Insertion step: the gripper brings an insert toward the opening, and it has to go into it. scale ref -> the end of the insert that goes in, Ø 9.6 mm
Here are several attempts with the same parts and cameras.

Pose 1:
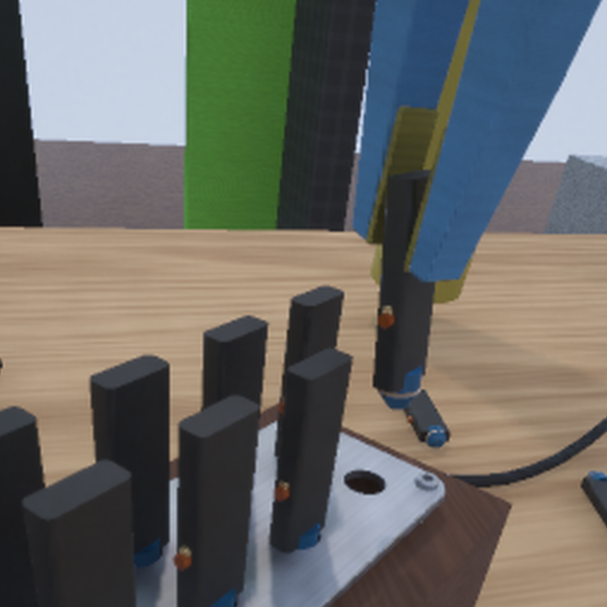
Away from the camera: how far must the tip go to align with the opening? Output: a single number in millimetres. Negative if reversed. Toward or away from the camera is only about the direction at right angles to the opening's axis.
+3
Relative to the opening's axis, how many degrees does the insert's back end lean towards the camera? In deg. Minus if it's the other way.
-4
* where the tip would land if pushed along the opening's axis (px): (378, 491)
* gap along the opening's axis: 24 mm

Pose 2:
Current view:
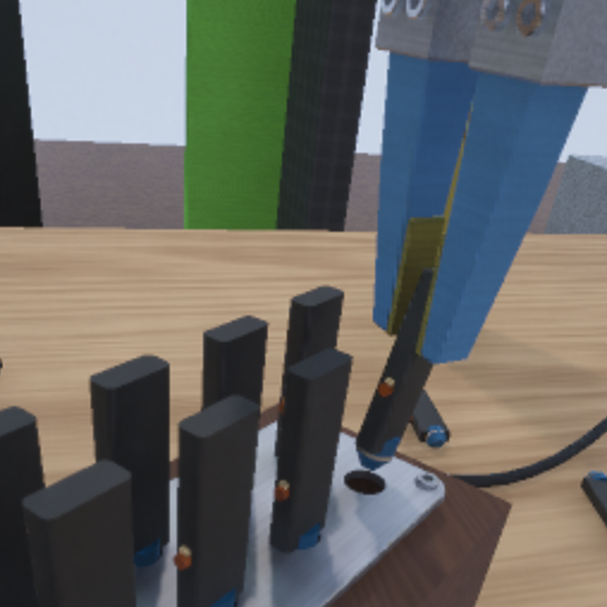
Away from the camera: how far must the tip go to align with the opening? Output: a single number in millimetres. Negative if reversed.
0
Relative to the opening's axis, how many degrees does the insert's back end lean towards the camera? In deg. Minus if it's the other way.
-9
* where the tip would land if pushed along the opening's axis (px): (365, 482)
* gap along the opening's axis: 5 mm

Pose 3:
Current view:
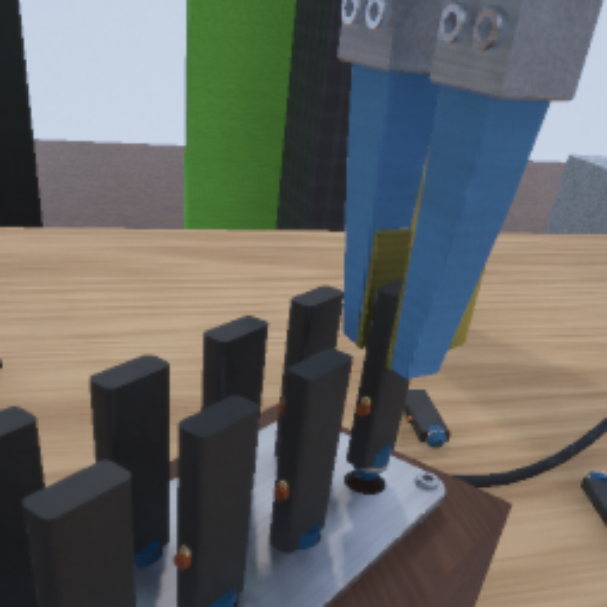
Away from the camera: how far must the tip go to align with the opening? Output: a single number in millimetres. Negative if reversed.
0
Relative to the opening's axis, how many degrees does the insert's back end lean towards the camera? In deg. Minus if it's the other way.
0
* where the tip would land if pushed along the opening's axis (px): (364, 482)
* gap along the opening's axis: 2 mm

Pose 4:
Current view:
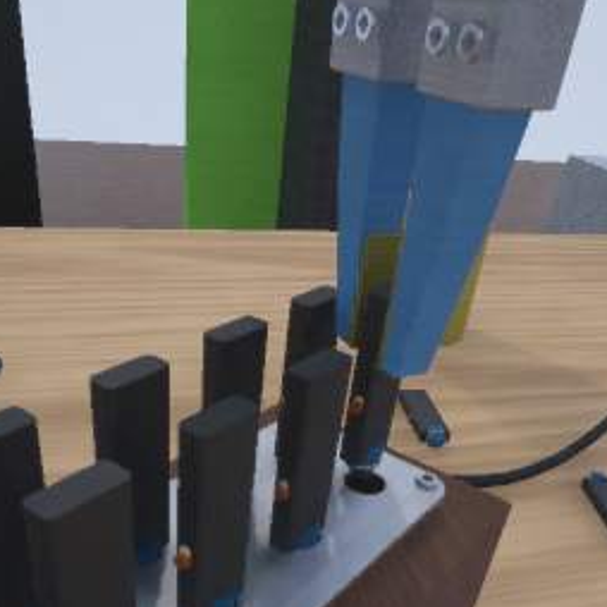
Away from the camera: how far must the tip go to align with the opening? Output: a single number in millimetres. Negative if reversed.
-4
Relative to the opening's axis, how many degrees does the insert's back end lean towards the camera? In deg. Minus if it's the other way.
0
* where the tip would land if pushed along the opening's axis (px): (359, 472)
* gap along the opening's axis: 0 mm

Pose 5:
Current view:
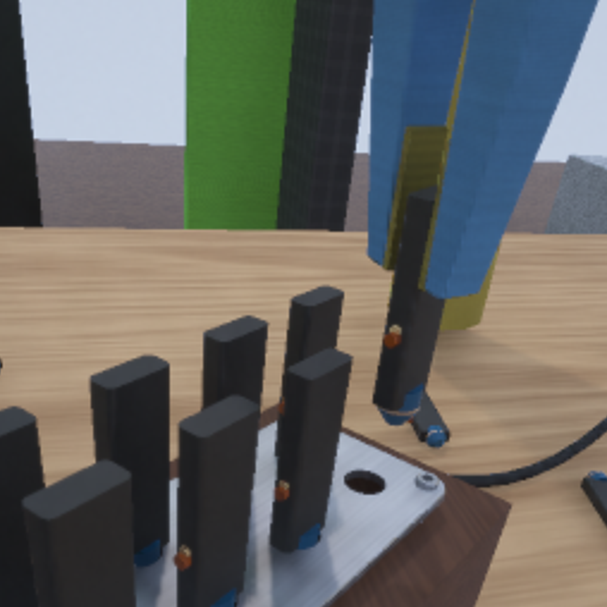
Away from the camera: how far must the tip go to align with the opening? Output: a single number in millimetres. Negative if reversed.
+7
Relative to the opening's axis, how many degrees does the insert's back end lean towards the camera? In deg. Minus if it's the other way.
0
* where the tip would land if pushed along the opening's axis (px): (376, 501)
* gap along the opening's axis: 23 mm

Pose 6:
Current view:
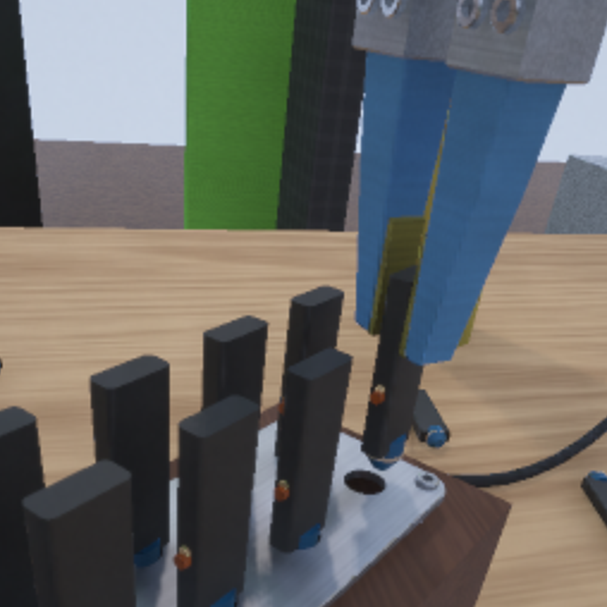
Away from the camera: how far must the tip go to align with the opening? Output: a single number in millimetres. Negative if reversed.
-2
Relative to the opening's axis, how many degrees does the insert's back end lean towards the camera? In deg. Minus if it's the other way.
-2
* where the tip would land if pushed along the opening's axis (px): (377, 479)
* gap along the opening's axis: 4 mm

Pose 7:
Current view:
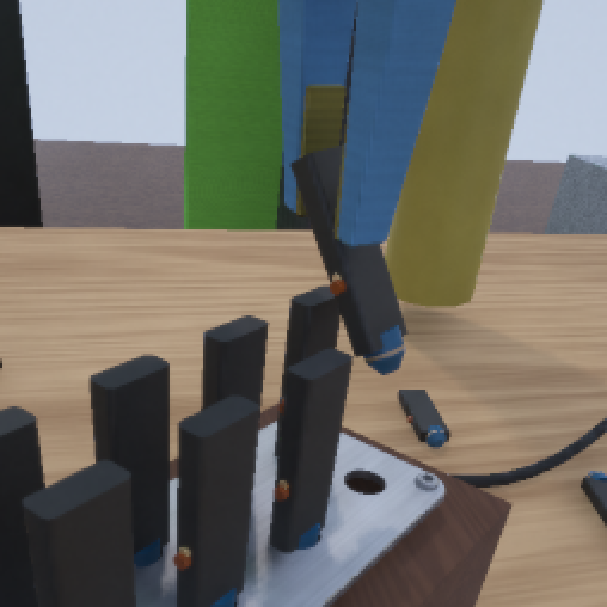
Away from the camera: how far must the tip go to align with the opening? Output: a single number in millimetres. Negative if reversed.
-2
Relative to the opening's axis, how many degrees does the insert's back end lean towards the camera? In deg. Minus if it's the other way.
-14
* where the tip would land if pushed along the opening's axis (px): (368, 478)
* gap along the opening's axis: 30 mm

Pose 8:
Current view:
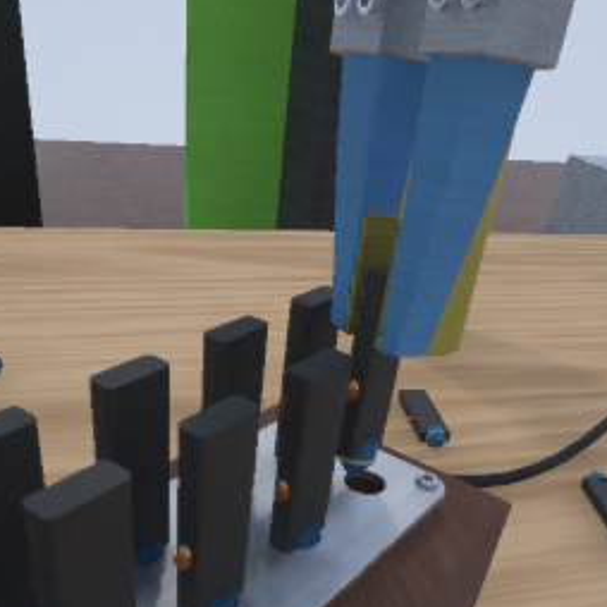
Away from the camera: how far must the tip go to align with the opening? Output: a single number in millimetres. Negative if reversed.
+3
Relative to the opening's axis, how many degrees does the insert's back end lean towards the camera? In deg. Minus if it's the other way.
-8
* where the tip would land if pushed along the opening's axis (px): (350, 486)
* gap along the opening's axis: 5 mm
